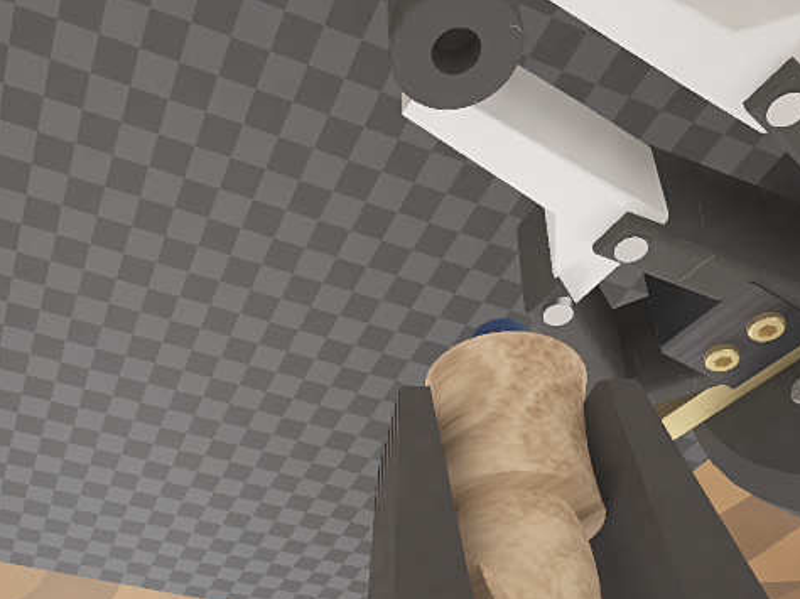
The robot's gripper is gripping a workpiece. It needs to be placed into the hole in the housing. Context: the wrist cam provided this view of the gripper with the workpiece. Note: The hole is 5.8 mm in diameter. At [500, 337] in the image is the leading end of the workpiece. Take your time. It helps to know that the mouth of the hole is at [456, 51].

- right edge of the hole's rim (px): [481, 45]
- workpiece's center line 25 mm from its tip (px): [517, 590]
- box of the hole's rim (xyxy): [431, 27, 481, 74]
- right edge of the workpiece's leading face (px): [531, 333]
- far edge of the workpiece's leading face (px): [503, 357]
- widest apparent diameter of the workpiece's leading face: 61 px
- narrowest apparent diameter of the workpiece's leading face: 40 px
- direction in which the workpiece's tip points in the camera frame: [0.11, -0.82, 0.56]
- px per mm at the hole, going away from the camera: 8.0
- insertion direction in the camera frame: [0.07, -0.82, 0.58]
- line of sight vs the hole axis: 30°
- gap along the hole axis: 44.7 mm
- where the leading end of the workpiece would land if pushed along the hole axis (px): [463, 65]
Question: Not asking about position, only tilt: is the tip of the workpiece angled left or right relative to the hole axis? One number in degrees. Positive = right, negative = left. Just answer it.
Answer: +3
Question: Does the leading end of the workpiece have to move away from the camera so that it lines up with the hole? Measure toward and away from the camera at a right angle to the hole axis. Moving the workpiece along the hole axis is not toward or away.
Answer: no
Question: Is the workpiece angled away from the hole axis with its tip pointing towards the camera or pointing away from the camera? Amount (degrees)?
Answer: 0°
